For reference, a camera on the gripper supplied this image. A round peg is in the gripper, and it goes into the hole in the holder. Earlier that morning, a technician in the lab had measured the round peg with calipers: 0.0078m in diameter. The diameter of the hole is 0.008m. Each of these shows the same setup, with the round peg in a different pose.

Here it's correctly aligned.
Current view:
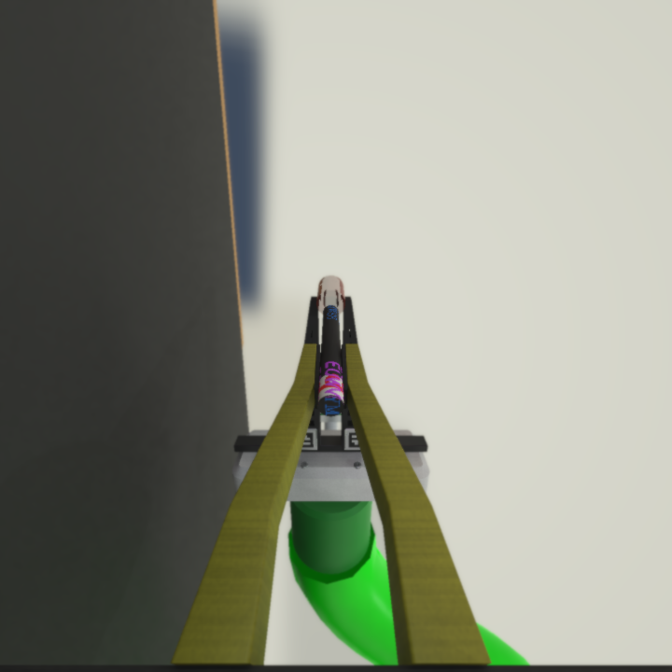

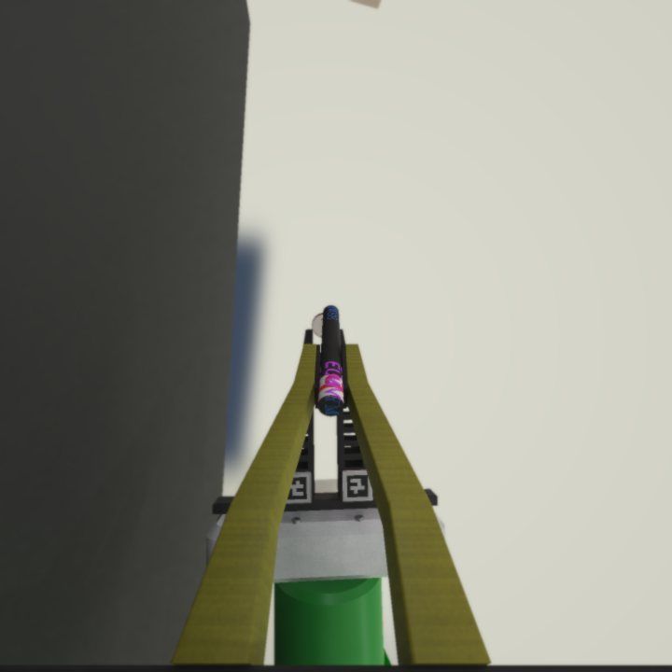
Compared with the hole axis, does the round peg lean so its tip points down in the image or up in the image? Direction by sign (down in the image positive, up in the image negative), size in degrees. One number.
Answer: -28
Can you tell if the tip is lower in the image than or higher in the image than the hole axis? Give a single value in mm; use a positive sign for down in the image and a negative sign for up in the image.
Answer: -5.8
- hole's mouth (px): (324, 325)
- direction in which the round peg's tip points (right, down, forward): [0.00, -0.50, 0.87]
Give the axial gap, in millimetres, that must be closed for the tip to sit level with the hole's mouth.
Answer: Hard to tell from nearly end-on: roughly 13 to 32 mm. A look from the side would help.

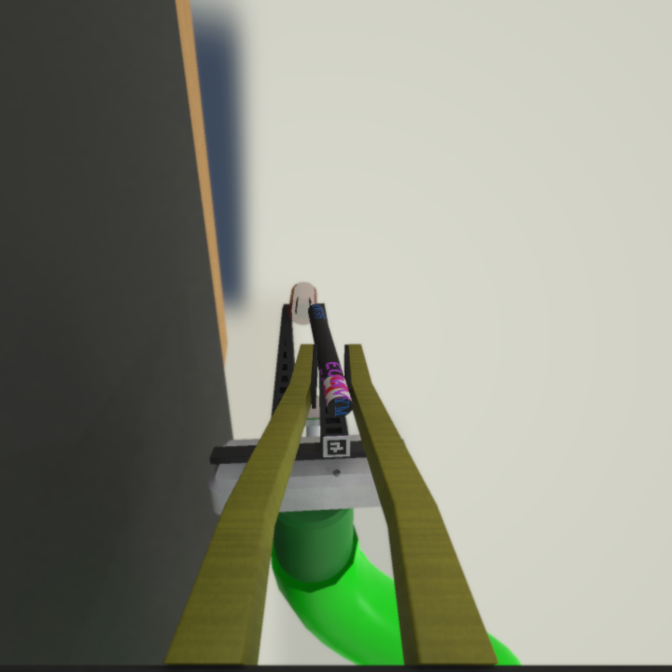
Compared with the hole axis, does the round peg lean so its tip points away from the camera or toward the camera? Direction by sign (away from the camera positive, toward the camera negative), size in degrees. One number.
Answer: -1
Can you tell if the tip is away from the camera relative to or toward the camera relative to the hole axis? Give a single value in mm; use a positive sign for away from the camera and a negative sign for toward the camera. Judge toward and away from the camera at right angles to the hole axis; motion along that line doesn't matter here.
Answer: -3.2
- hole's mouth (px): (302, 312)
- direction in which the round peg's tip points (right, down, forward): [-0.15, -0.51, 0.85]
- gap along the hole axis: 5.5 mm

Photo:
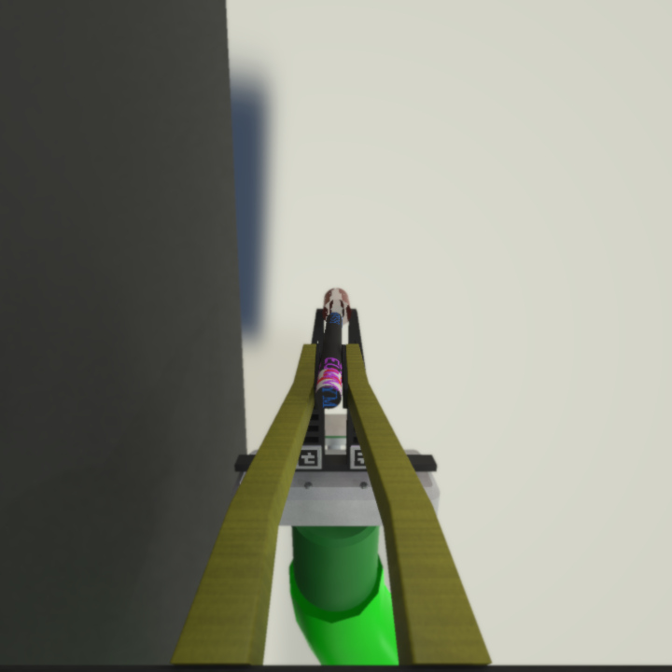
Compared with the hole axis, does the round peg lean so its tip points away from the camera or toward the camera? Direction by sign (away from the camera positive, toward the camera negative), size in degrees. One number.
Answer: 0
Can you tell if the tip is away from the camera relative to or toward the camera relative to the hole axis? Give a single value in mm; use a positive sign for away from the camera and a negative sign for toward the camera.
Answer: -0.1
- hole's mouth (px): (337, 313)
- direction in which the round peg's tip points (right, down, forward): [0.04, -0.40, 0.91]
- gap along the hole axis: 9.2 mm

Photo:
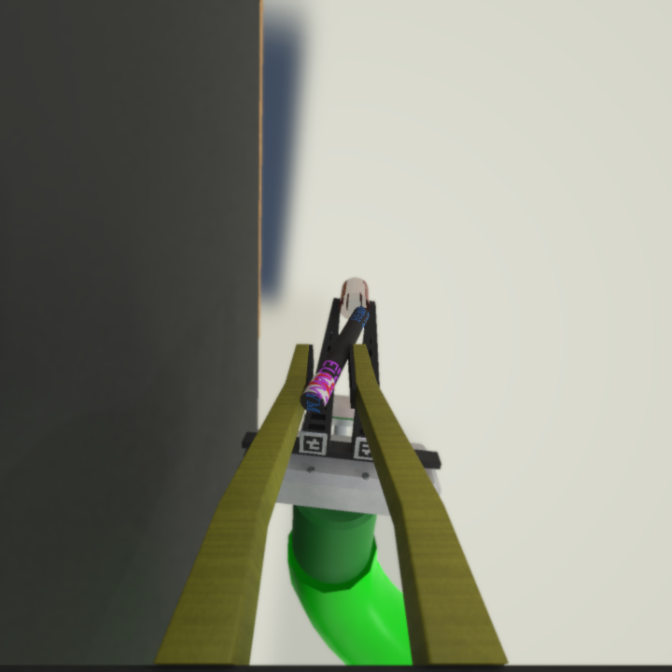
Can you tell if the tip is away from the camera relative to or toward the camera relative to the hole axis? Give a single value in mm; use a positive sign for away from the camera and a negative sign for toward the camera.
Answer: 1.3
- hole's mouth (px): (354, 307)
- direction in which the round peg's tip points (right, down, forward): [0.31, -0.47, 0.83]
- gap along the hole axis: 4.9 mm

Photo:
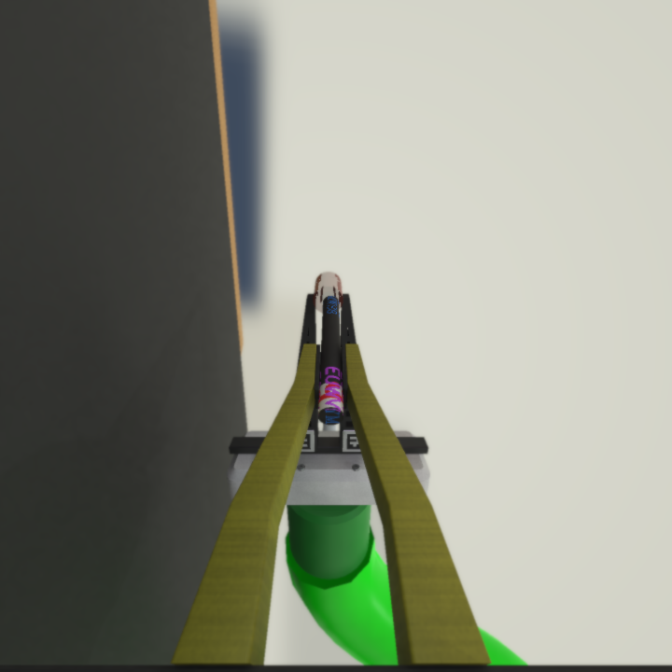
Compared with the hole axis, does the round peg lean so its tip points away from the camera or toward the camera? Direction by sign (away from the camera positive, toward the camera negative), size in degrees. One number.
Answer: -8
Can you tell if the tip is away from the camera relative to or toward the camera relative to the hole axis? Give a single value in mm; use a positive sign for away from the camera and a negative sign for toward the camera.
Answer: -1.7
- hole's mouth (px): (328, 300)
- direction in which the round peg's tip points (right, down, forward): [0.00, -0.62, 0.79]
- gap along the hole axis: 6.5 mm

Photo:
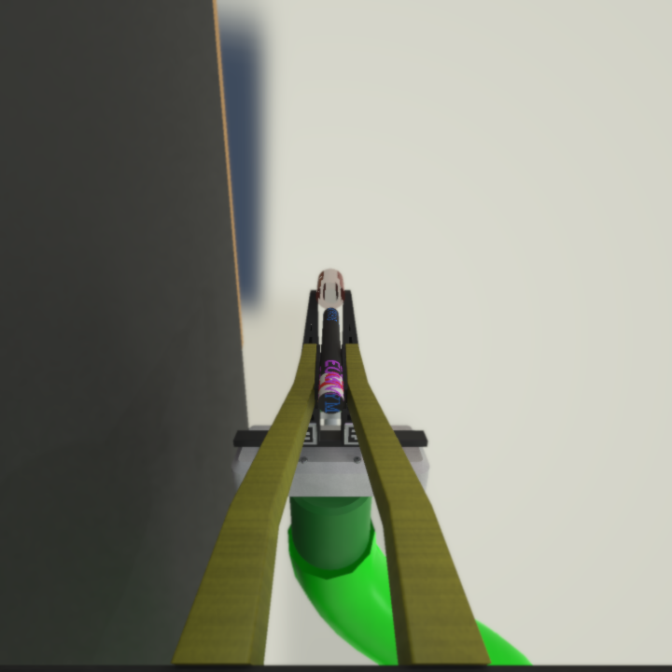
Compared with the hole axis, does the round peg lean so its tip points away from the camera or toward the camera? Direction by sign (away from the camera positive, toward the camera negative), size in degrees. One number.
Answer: 2
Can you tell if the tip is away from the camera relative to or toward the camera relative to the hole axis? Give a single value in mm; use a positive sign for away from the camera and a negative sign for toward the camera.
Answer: 5.0
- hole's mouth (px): (330, 296)
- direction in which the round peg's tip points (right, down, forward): [0.00, -0.46, 0.89]
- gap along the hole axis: 11.7 mm

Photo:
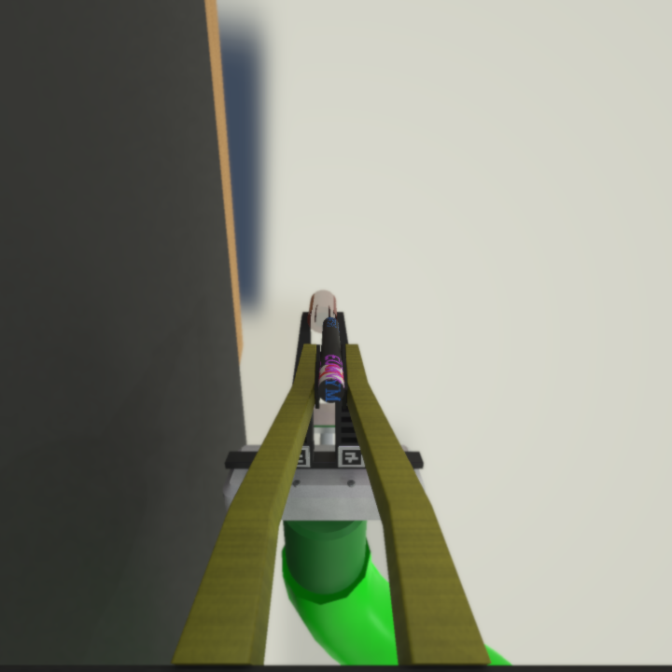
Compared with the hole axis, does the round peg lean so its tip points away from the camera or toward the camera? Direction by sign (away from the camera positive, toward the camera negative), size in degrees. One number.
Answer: 10
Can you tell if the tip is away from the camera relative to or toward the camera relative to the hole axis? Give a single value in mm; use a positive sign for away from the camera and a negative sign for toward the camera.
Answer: 0.8
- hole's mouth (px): (322, 320)
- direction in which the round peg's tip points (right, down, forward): [0.00, -0.33, 0.94]
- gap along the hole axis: 2.8 mm
